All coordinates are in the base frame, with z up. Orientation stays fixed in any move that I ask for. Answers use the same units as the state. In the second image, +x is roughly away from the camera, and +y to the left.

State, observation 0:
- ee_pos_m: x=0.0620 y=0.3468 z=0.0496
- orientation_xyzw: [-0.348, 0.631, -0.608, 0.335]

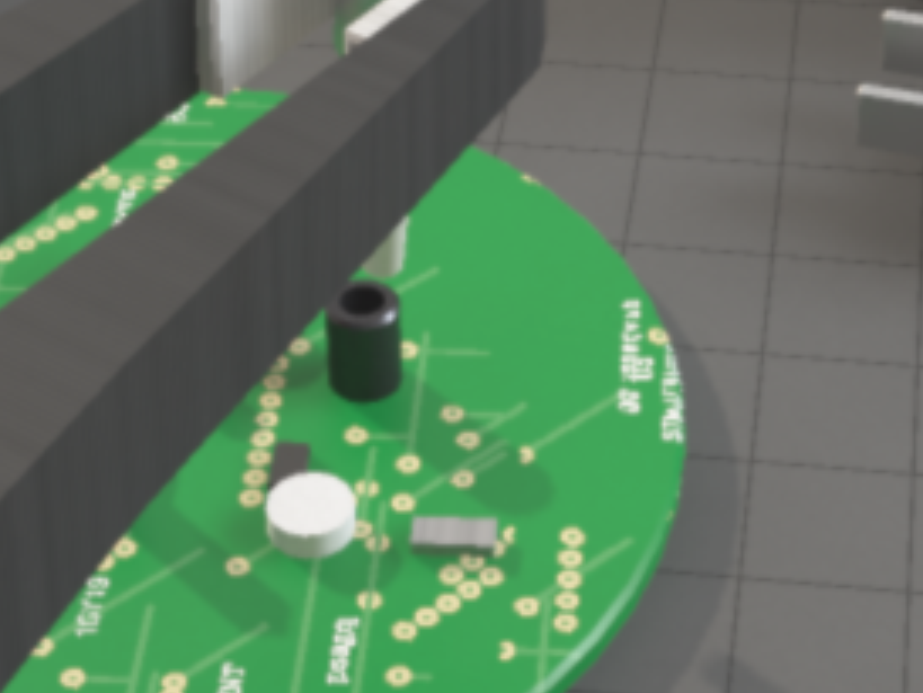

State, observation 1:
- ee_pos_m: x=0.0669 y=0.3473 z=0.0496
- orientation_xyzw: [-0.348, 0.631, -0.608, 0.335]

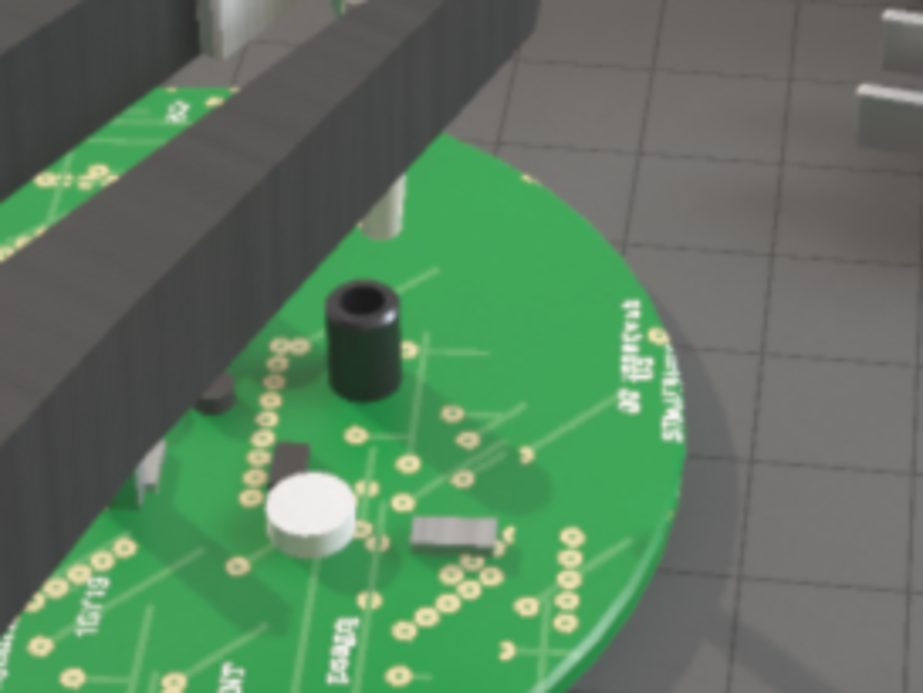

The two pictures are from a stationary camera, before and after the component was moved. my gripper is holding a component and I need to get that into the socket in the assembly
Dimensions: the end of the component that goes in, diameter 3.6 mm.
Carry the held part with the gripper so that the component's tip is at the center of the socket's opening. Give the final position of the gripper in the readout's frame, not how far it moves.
x=0.0638 y=0.3488 z=0.0439
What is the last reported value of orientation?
[-0.348, 0.631, -0.608, 0.335]
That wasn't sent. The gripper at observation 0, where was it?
x=0.0620 y=0.3468 z=0.0496
